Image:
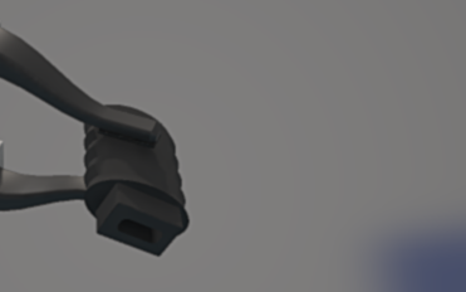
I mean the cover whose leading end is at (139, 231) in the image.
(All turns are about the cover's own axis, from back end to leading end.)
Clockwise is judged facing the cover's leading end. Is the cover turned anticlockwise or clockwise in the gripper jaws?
Clockwise
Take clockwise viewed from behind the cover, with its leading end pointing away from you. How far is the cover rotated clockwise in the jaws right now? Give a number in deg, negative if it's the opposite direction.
-24.2
